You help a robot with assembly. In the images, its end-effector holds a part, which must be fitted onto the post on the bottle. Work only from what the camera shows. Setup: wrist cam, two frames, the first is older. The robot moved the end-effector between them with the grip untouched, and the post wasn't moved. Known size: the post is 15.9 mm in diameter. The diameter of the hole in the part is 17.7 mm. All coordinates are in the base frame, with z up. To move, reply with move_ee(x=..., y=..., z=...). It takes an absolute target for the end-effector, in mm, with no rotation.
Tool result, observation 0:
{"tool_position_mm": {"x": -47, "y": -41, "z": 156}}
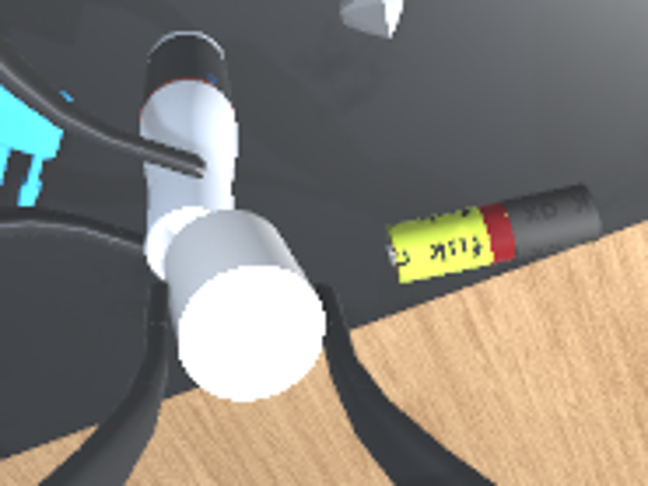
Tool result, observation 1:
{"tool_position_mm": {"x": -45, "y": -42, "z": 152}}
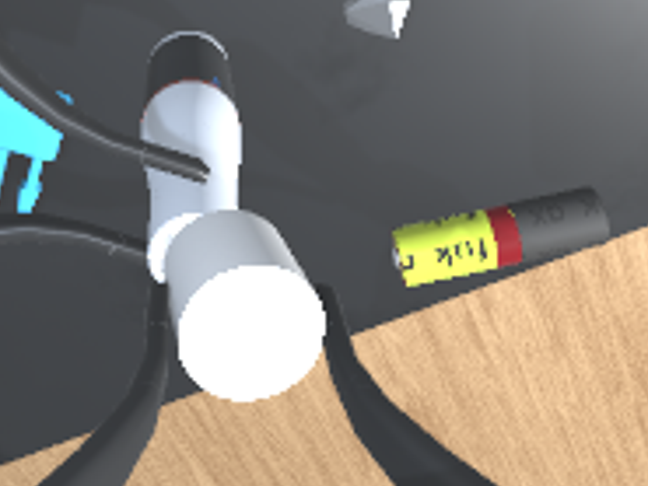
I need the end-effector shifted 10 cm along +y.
move_ee(x=-45, y=58, z=152)

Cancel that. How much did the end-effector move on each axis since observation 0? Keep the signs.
{"x": 2, "y": -1, "z": -4}
